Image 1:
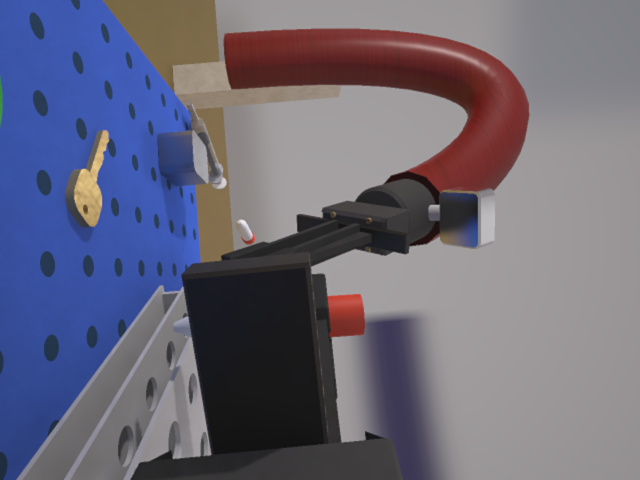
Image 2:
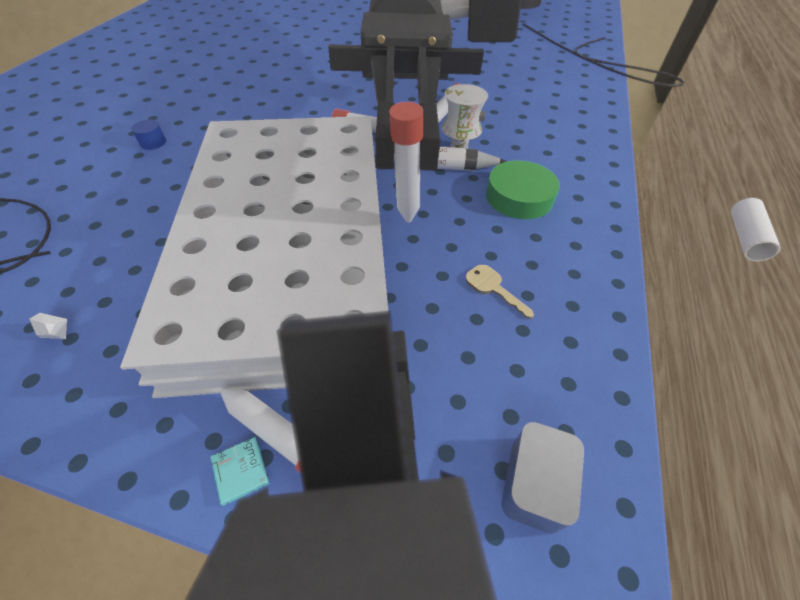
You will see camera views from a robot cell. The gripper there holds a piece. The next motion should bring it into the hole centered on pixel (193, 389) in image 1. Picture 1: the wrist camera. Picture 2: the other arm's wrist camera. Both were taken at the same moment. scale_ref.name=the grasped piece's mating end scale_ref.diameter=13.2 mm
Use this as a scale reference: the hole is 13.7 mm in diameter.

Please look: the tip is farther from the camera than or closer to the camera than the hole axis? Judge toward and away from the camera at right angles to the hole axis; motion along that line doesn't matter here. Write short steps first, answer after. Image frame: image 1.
Image 1: tip at (174, 327), hole at (193, 389)
Image 2: tip at (408, 220), hole at (351, 237)
Let g be the gap along the axis, d the offset away from image 1's camera, and s the offset downward in image 1
s ≈ -24.8 mm
In image 1 it looks -6.6 mm out along the axis: 0.96 g + 0.26 d + 0.02 s = -6.6
In image 2 it looks 6.8 mm out along the axis: 0.73 g - 0.57 d + 0.38 s = 6.8
Solving: g = 1.0 mm, d = -27.2 mm
Final answer: closer

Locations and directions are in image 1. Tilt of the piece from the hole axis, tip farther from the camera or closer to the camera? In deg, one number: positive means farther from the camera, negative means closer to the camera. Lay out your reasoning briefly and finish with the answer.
If it were straight, the piece would be seen about 73° from end-on
It's seen about 77° from end-on
Its tail end leans 77 - 73 = 4° farther from the camera, so its tip points closer to the camera
Final answer: -4

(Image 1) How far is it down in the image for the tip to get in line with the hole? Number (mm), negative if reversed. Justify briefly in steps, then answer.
Tip at (174, 327), hole at (193, 389)
Gap along the axis ≈ 1.0 mm
Pushed straight in, it lands at (171, 327)
Its miss has a component of 64.0 px up in the image
Scale that way ≈ 2.59 px/mm
Offset = 64.0 / 2.59 = 24.7 mm
Final answer: 24.7

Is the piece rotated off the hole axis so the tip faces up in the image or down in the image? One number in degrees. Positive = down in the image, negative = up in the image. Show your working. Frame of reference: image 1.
Tip at (174, 327)
50 mm back along its center line: (307, 318)
If it were straight, that would be at (306, 315)
The difference has a component of 2.3 px down in the image
At about 2.66 px/mm, that's 2.3 / 2.66 = 0.9 mm
Its tail end leans asin(0.9 / 50) = 1° that way, so its tip points up in the image
Final answer: -1

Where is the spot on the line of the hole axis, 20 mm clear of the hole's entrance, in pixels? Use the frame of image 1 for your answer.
(240, 385)

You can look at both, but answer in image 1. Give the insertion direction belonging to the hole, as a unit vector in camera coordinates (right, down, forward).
[-1.00, 0.09, -0.02]

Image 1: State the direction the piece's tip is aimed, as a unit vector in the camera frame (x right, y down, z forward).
[-1.00, 0.06, -0.08]

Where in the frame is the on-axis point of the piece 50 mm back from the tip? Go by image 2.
(407, 149)

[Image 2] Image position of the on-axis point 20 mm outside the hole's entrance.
(348, 210)

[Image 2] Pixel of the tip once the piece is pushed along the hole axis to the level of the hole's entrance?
(408, 221)

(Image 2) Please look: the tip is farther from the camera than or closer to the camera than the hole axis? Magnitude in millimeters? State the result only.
farther, 12.3 mm
